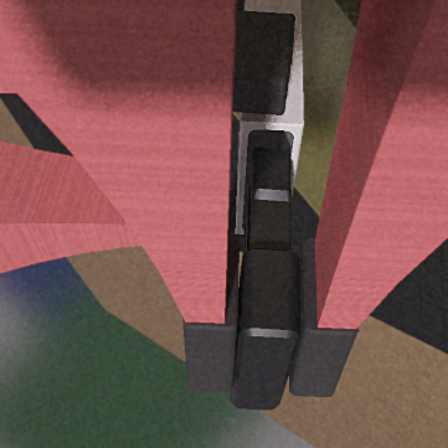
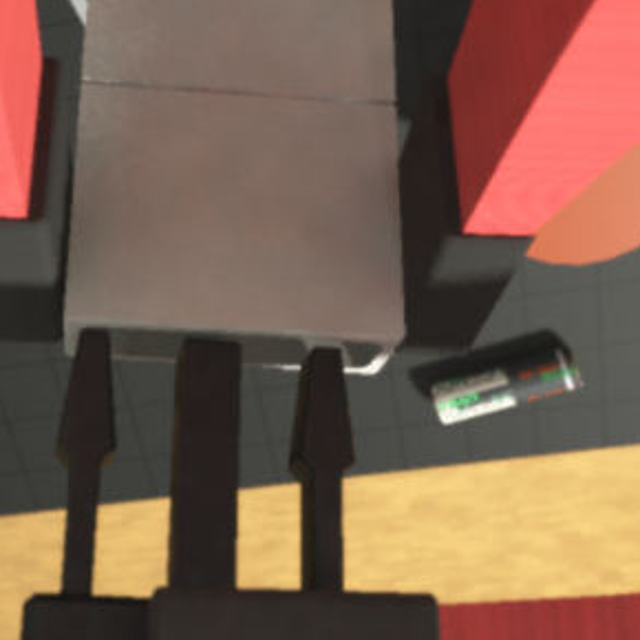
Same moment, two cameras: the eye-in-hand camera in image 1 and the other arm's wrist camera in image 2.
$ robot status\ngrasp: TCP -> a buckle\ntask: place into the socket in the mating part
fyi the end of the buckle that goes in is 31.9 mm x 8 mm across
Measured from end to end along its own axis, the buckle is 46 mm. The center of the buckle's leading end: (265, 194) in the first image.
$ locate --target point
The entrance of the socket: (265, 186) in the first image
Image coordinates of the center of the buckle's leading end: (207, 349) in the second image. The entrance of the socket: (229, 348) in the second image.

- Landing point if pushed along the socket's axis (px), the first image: (265, 193)
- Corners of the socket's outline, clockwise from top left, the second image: (78, 325), (386, 343), (366, 369), (78, 353)
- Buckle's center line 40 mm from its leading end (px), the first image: (262, 349)
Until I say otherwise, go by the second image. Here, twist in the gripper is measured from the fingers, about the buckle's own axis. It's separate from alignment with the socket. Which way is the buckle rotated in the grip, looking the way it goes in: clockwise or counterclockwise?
clockwise
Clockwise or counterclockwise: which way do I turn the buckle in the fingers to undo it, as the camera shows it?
counterclockwise
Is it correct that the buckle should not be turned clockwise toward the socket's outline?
Yes
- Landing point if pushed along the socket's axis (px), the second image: (208, 347)
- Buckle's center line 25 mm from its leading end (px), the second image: (200, 579)
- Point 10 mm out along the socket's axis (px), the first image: (265, 221)
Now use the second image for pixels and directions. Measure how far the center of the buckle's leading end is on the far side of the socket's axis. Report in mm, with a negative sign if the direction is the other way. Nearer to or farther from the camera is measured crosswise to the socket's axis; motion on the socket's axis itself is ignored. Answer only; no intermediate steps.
-0.2
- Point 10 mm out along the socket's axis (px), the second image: (227, 436)
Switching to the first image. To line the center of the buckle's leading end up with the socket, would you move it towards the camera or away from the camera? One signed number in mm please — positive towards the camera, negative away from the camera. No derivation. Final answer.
2.4
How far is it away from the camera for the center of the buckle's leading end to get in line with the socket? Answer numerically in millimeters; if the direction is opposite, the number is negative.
-2.4
